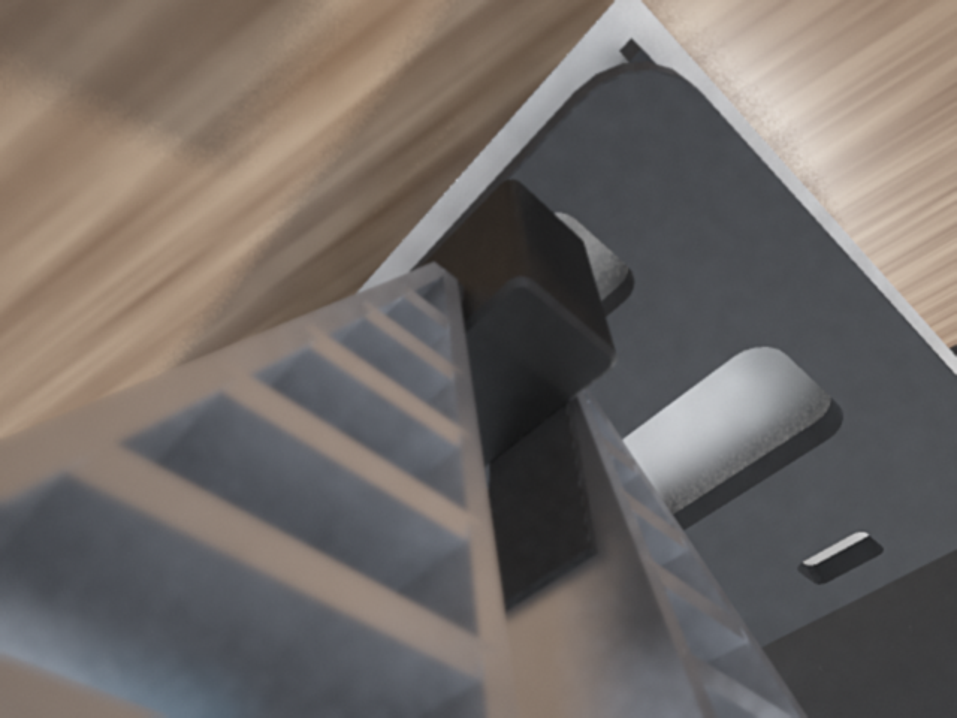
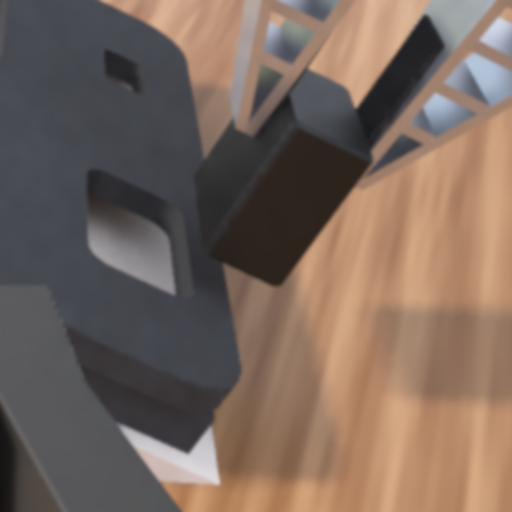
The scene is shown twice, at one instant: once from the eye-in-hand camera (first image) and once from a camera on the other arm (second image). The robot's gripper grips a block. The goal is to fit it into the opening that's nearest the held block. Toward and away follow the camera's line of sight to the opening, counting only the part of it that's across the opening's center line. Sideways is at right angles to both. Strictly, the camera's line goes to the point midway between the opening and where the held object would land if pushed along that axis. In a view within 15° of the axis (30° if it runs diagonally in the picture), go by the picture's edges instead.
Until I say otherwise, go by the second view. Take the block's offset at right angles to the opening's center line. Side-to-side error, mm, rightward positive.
17 mm
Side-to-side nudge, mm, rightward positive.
-17 mm
